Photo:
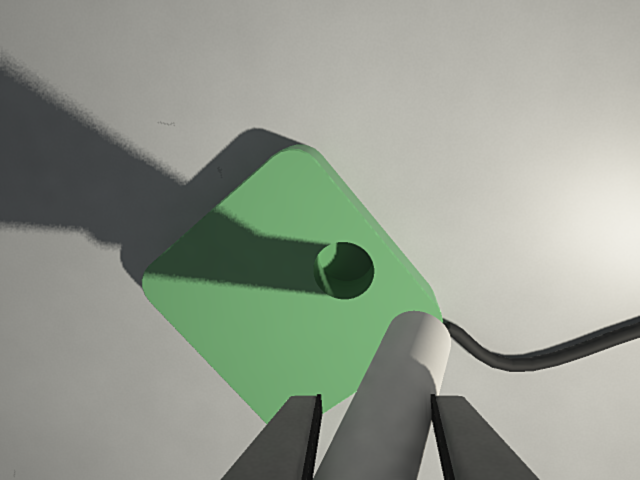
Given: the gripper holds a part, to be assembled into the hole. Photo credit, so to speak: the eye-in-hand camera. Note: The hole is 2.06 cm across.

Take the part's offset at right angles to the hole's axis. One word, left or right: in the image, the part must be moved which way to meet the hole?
left
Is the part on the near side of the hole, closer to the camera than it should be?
No
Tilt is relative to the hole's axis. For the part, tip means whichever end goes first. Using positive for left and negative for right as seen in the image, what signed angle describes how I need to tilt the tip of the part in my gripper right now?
17.2°
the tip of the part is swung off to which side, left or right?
right
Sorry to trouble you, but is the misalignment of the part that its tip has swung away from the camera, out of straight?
No
